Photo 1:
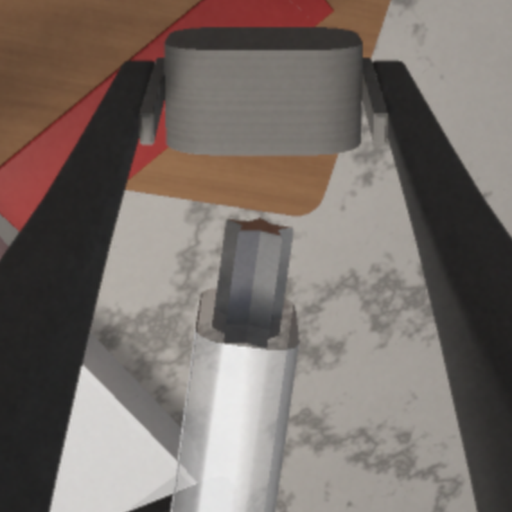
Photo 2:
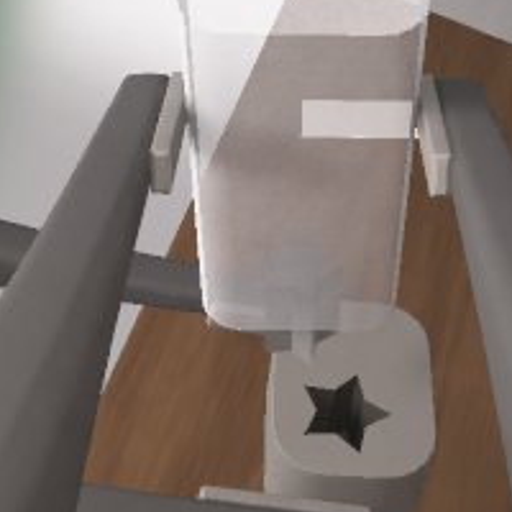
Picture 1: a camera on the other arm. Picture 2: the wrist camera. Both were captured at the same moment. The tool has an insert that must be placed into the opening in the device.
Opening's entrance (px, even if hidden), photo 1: (232, 138)
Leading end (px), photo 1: (260, 226)
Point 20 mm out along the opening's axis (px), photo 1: (233, 256)
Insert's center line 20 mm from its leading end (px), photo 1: (243, 350)
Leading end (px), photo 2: (298, 332)
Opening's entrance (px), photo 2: (343, 411)
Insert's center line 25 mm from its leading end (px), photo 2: (300, 235)
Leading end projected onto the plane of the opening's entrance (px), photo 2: (290, 383)
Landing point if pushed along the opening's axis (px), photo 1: (260, 150)

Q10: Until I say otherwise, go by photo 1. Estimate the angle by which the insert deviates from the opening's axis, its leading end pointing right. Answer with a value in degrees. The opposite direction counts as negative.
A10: 8

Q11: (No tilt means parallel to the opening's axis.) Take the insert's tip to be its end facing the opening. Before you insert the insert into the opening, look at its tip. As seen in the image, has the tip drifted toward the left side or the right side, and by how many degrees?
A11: The right side, 8 degrees

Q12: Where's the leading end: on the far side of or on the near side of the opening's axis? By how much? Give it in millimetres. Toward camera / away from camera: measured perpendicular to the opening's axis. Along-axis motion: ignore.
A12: Near side, 7.7 mm

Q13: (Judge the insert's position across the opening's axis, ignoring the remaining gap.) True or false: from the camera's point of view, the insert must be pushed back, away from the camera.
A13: True

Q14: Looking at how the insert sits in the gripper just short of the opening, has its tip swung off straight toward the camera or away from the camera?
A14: Its tip has swung 5° away from the camera.

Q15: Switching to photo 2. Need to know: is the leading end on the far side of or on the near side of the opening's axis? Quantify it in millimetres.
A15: Far side, 3.2 mm
